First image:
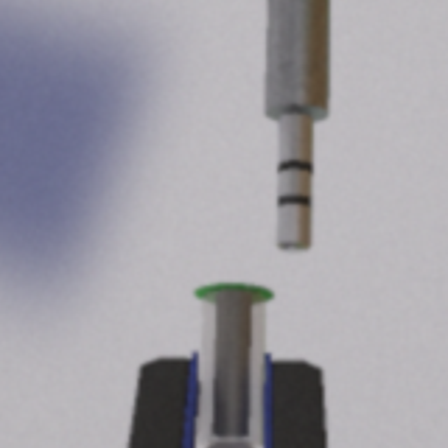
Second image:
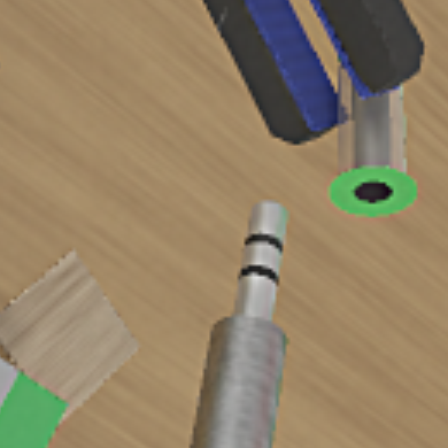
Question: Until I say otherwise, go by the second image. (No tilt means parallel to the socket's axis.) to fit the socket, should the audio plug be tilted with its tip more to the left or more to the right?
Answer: left
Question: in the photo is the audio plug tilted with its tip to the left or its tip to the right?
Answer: right
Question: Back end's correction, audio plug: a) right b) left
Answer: a
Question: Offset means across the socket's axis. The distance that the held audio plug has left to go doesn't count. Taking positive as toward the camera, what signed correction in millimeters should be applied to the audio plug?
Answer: -0.7 mm
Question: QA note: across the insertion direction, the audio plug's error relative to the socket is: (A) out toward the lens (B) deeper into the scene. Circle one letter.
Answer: A
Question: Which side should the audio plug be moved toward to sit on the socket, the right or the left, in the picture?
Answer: right
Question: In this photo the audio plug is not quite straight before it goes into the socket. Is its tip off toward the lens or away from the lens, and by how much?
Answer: Away from the lens, 4°
